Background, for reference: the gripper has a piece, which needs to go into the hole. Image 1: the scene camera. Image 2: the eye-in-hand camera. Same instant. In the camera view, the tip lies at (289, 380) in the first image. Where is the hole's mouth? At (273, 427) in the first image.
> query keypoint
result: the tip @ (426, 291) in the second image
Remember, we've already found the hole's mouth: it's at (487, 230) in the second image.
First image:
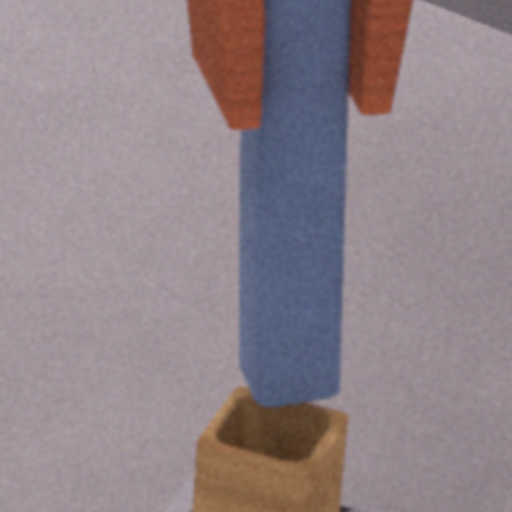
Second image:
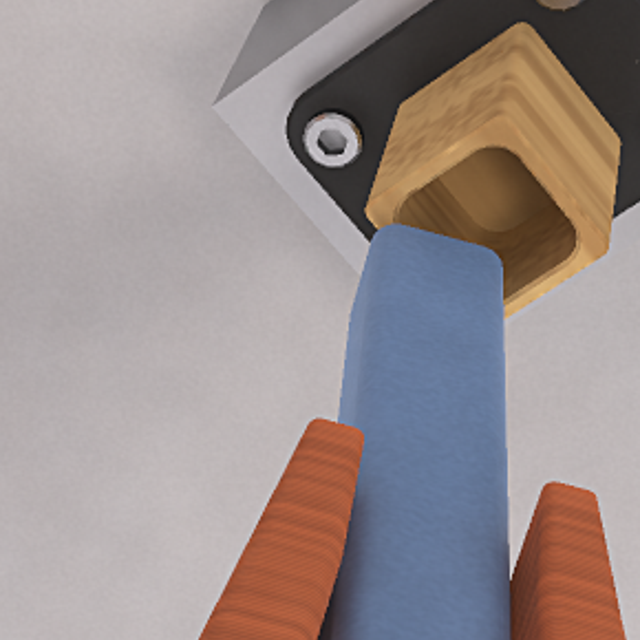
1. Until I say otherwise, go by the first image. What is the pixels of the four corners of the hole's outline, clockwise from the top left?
(244, 391), (335, 415), (303, 464), (209, 439)
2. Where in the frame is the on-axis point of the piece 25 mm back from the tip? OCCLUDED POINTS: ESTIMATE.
(291, 247)
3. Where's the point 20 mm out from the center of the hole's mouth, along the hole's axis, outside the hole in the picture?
(282, 314)
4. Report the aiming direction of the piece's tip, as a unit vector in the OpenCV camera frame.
[0.06, 0.83, 0.56]
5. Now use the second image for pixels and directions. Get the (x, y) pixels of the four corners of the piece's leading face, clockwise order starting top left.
(384, 224), (498, 255), (466, 356), (354, 327)
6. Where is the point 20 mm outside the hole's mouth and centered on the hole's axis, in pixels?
(466, 323)
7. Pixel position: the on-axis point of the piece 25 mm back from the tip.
(420, 404)
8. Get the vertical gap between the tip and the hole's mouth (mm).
3.7
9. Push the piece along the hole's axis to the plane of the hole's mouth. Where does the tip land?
(430, 274)
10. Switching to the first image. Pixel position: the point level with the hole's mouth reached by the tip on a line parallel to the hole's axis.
(287, 400)
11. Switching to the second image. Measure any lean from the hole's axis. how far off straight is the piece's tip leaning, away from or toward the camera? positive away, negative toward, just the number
+4°
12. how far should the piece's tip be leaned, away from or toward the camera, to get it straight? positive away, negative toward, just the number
-4°
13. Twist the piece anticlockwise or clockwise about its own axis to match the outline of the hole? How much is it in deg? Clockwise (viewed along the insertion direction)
36° clockwise
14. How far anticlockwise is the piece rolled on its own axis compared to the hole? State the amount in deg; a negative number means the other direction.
36
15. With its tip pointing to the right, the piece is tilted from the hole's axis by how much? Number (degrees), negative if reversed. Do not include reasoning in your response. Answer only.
-5
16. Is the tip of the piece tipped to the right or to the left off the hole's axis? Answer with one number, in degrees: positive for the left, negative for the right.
5
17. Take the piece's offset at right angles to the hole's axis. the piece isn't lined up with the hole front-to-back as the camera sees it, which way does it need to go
forward, toward the camera
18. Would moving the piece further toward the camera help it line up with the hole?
Yes
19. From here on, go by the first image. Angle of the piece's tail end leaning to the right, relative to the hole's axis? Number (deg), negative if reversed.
-3
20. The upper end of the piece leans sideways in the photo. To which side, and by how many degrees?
Left, 3°
